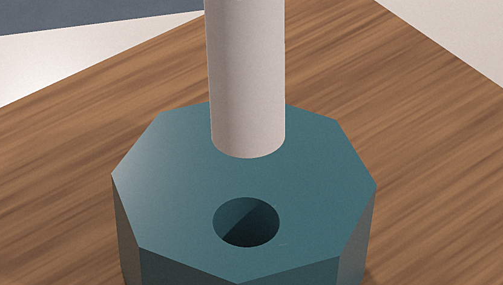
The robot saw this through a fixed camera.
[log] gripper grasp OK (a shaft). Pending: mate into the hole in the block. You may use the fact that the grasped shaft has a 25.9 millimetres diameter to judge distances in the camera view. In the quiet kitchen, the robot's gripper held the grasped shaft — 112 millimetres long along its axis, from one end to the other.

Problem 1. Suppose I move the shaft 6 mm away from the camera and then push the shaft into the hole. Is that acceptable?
No. Tilt the shaft's upper end 3° right and 7° toward the camera, pivoting on its lower end. Then make that move, and push it straight in.
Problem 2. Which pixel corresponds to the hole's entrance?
(246, 221)
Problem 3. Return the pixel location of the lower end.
(248, 135)
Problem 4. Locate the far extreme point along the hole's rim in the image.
(246, 197)
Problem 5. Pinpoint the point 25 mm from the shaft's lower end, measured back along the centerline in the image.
(246, 76)
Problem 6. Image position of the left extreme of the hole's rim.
(212, 220)
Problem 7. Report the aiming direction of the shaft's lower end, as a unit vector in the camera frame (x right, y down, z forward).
[0.02, 0.80, 0.60]
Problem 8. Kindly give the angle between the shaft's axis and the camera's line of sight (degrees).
53
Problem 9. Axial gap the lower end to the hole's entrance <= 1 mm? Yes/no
no
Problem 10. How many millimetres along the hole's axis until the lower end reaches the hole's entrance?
52 mm
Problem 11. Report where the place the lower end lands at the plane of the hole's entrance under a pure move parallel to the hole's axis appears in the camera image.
(245, 233)
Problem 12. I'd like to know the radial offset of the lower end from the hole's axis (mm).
6
